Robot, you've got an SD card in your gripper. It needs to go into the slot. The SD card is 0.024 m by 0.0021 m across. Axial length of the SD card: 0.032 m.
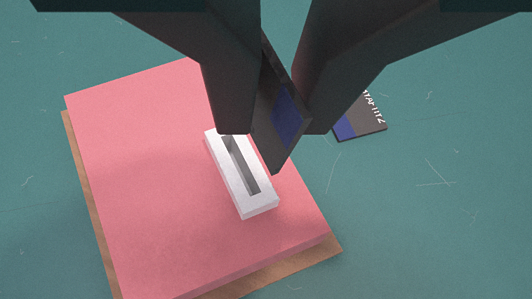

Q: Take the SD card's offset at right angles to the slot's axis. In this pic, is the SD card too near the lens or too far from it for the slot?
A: Too near
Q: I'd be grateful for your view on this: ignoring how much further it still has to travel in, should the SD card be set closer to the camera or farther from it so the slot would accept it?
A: farther
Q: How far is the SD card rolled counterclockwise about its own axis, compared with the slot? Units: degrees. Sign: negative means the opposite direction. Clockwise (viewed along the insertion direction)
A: 2
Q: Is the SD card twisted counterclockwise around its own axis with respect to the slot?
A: Yes
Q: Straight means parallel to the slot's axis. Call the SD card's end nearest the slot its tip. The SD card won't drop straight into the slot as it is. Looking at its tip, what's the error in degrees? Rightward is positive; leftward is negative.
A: -4°
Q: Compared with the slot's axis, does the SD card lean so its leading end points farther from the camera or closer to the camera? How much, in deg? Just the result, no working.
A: 8° farther
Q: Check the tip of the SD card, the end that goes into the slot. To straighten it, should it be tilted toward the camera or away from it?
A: Toward the camera
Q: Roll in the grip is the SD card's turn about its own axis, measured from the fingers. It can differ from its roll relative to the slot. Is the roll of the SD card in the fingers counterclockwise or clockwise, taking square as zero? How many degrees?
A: 25° counterclockwise
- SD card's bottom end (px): (254, 136)
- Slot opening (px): (240, 163)
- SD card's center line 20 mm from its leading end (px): (267, 98)
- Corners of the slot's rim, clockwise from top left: (220, 136), (231, 132), (261, 192), (250, 196)
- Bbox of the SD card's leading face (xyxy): [232, 98, 278, 176]
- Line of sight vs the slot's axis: 28°
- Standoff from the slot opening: 31.3 mm
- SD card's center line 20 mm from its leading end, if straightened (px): (261, 87)
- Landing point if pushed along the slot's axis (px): (248, 185)
